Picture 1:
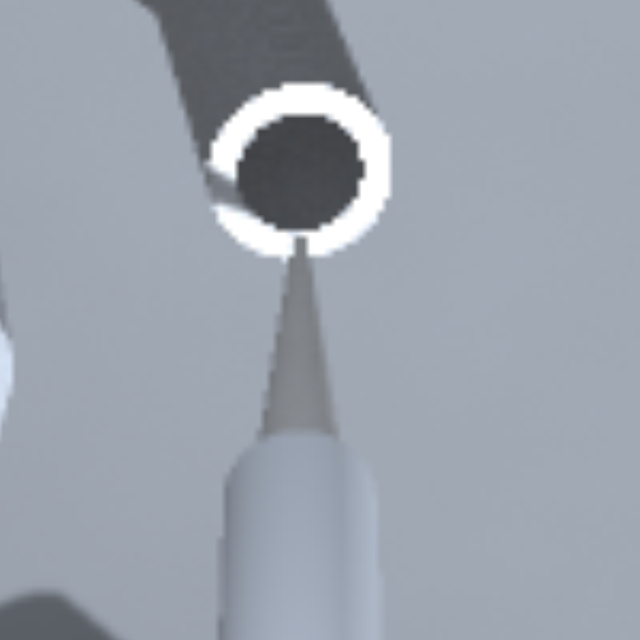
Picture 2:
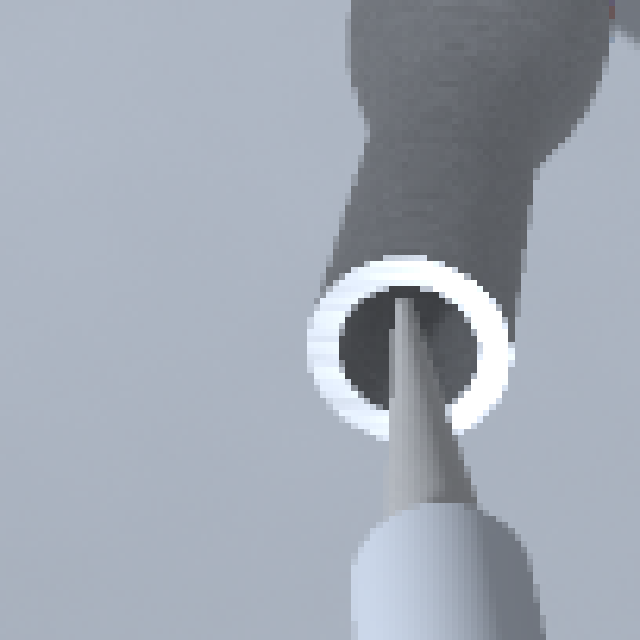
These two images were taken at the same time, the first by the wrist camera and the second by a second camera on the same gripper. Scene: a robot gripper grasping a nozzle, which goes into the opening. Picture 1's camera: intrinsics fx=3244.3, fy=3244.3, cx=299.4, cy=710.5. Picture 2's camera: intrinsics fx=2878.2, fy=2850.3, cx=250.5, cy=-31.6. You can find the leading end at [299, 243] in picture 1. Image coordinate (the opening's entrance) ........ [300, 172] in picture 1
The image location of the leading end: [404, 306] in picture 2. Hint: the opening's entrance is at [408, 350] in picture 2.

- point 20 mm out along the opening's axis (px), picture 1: [343, 294]
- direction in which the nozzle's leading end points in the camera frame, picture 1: [0.00, -0.54, 0.84]
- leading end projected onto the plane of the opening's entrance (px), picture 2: [407, 290]
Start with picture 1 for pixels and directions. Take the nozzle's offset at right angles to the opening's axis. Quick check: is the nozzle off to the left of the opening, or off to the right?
It's off to the left.
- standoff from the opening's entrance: 2.6 mm
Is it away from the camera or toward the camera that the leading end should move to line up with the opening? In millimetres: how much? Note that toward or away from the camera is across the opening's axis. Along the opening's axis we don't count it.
3.9 mm toward
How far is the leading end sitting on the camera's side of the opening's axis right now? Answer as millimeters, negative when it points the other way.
-3.9
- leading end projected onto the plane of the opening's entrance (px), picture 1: [294, 228]
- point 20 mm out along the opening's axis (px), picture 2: [377, 492]
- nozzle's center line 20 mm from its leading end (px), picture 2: [422, 442]
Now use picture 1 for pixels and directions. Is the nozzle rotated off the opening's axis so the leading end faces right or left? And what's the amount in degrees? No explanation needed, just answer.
8° right
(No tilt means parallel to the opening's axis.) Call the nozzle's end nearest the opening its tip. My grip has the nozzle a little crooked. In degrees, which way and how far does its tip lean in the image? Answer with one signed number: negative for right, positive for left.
-8°
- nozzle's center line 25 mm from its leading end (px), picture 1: [299, 407]
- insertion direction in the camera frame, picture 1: [-0.14, -0.53, 0.83]
